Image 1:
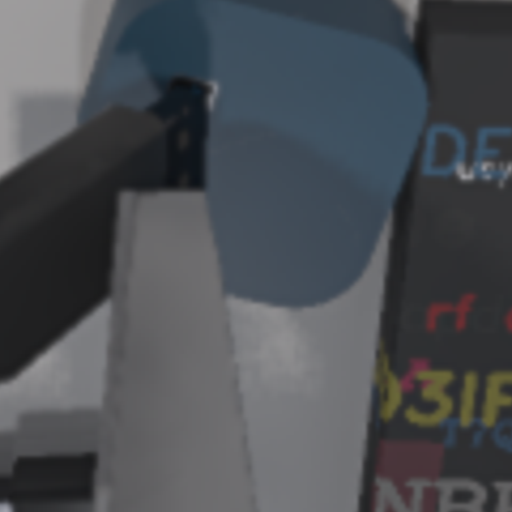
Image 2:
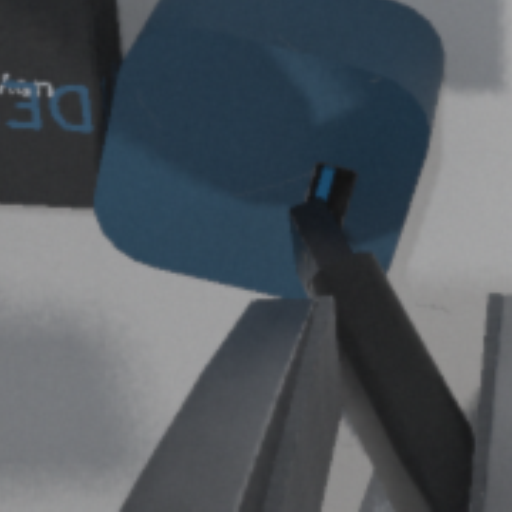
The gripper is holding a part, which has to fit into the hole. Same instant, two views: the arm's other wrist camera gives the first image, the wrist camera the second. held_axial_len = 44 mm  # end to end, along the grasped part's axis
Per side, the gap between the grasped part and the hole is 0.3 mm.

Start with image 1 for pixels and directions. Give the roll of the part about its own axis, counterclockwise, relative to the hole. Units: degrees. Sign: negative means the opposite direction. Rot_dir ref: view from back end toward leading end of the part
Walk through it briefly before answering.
Across its leading end, its midline runs from (191, 185) to (193, 89)
Matched to the hole, that would run from (178, 179) to (207, 95)
So it's rolled about 18° counterclockwise
Answer: +18
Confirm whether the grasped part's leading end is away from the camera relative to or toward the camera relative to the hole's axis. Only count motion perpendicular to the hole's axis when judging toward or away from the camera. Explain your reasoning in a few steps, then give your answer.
Image 1: leading end at (192, 137), hole at (179, 124)
Image 2: leading end at (308, 233), hole at (326, 204)
Let g be the gap along the axis, d the offset away from image 1's camera, and s the offset to the right in image 1
s ≈ 1.5 mm
In image 1 it looks 1.5 mm out along the axis: 0.55 g + 0.84 d - 0.01 s = 1.5
In image 2 it looks 3.9 mm out along the axis: 0.67 g - 0.71 d + 0.22 s = 3.9
Solving: g = 4.3 mm, d = -1.0 mm
Answer: toward
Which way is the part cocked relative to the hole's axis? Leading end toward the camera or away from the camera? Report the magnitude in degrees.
9° away
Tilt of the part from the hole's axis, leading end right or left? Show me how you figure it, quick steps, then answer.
Leading end at (192, 137)
30 mm back along its center line: (35, 254)
If it were straight, that would be at (196, 318)
The difference has a component of 161.8 px left
At about 10.26 px/mm, that's 161.8 / 10.26 = 15.8 mm
Its back end leans asin(15.8 / 30) = 32° that way, so its leading end points right
Answer: right
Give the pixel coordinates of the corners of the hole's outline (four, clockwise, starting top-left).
(174, 74), (215, 85), (184, 173), (144, 163)
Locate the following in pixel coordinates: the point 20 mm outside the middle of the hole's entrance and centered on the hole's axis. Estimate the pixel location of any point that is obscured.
(180, 231)
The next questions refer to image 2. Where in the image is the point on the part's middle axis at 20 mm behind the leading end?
(371, 354)
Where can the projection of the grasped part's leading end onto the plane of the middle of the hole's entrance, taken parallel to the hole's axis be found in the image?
(315, 210)
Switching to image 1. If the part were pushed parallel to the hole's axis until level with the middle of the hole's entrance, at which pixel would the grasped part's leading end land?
(191, 117)
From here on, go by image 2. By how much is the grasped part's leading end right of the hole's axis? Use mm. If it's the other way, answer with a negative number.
-1.1
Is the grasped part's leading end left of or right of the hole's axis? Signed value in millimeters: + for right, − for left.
-1.1
